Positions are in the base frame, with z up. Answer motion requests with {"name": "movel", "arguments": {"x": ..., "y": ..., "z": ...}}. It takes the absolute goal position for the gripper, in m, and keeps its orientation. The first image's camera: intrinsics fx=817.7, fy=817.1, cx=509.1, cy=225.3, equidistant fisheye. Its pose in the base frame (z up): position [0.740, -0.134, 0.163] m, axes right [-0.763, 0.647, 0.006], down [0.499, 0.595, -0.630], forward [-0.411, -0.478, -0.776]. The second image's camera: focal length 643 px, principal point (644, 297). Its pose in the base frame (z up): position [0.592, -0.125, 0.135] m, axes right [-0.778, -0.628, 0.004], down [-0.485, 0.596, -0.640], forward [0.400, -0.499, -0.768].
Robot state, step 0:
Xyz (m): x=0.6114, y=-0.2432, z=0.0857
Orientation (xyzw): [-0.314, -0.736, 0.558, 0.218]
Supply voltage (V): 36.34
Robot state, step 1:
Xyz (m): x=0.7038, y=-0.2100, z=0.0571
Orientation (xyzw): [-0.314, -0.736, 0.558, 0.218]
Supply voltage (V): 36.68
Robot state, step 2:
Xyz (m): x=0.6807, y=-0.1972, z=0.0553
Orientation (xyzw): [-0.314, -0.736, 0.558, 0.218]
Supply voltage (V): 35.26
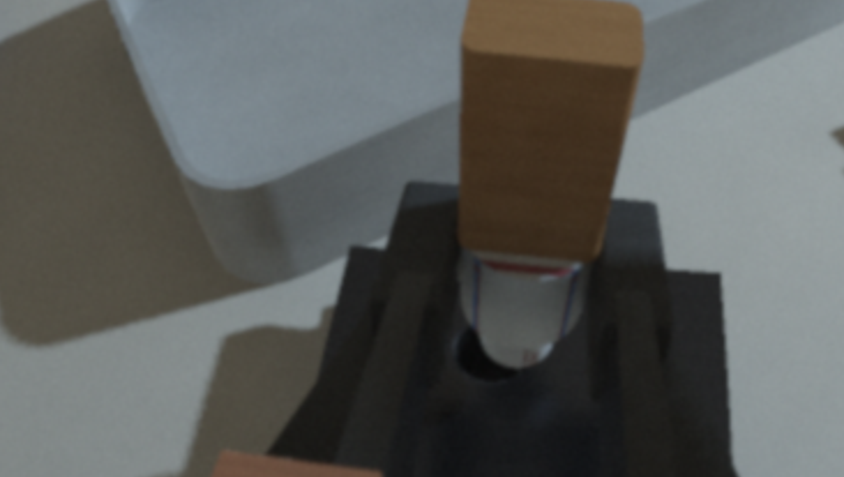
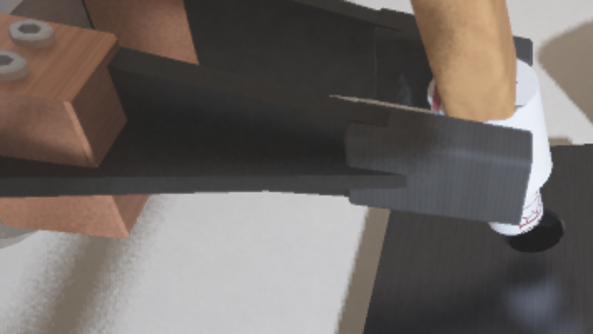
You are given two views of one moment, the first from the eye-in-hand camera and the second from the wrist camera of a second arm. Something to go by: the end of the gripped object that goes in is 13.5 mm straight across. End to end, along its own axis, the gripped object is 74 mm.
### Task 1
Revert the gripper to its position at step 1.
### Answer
{"name": "movel", "arguments": {"x": 0.7038, "y": -0.2100, "z": 0.0571}}
